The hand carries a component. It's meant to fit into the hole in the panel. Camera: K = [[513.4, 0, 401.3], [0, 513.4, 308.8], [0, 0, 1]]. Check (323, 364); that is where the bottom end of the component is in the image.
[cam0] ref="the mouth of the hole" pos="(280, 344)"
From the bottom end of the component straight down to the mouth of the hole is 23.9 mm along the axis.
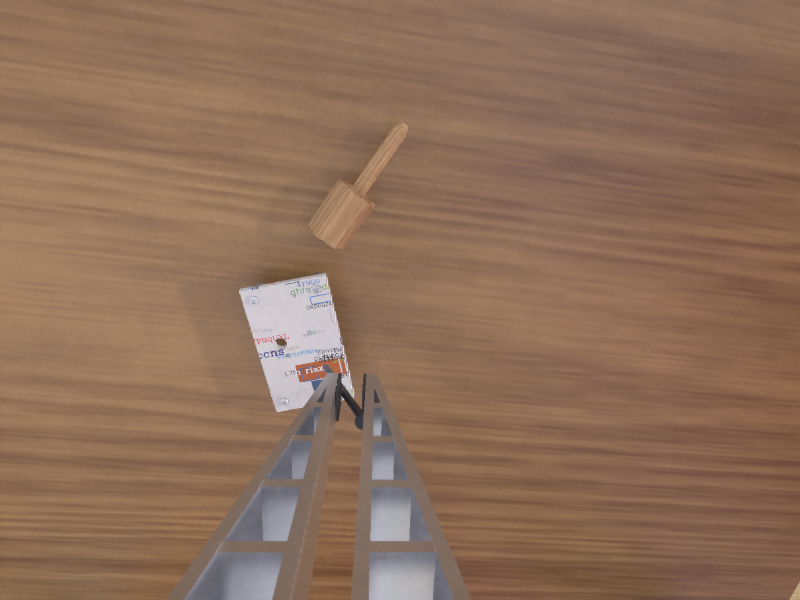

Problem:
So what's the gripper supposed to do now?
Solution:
Tilt the component's back end 18 degrees to the left and 9 degrees further from the camera, pivoting on its tip. Move the component 21 mm to the left and 7 mm further from the camera. Then push it straight in.

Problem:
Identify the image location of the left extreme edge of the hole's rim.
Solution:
(274, 342)

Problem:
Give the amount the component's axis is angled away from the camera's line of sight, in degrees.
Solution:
28

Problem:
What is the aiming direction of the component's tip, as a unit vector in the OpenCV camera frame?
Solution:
[-0.41, -0.29, 0.87]

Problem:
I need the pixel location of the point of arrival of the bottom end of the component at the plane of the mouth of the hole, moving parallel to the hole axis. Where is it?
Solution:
(326, 340)
